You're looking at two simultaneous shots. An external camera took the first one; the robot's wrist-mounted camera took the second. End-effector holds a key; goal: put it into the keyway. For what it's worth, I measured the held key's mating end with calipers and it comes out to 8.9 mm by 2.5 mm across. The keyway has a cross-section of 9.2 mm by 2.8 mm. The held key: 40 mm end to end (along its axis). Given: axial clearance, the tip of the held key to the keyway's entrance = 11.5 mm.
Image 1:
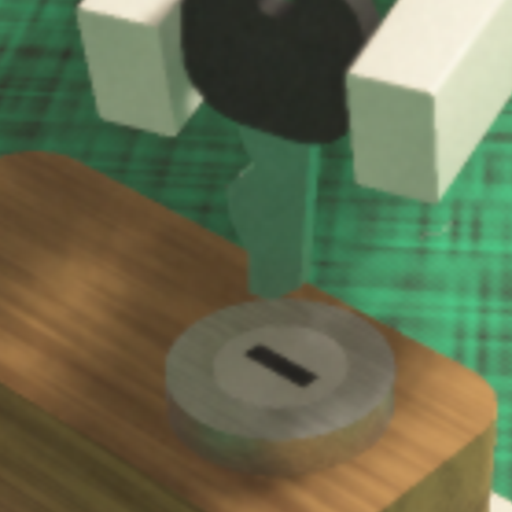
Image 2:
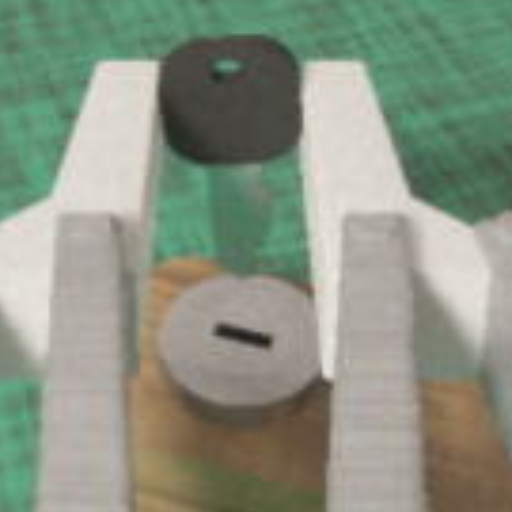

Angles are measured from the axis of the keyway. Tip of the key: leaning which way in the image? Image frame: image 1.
Left
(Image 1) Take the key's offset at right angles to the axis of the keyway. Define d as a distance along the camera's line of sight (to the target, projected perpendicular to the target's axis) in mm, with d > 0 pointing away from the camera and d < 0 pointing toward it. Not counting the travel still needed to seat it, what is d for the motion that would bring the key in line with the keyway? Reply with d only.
1.5
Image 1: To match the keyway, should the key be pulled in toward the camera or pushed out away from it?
Pushed out
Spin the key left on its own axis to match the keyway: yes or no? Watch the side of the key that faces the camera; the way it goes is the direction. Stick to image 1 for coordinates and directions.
yes
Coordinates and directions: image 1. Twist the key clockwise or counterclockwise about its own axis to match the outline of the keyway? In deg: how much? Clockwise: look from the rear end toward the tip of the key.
18° clockwise
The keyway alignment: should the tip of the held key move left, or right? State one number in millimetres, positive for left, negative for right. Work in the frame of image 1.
-1.5
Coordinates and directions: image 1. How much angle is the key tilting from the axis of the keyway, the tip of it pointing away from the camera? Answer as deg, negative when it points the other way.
4
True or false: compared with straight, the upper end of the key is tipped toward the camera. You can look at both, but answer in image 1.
True
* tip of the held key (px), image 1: (265, 290)
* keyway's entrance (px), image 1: (280, 365)
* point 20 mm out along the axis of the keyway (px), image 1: (277, 215)
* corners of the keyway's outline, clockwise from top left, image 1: (242, 354), (259, 343), (320, 377), (302, 388)
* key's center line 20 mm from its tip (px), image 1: (273, 135)
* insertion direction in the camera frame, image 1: [-0.07, 0.80, 0.60]
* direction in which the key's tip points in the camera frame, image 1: [-0.14, 0.75, 0.64]
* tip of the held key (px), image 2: (248, 271)
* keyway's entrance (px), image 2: (243, 336)
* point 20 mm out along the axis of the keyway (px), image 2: (244, 238)
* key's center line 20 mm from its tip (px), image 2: (237, 165)
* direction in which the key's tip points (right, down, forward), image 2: [0.08, 0.85, 0.52]
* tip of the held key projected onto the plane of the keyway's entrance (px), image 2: (247, 326)
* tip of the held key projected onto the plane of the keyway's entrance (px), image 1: (267, 374)
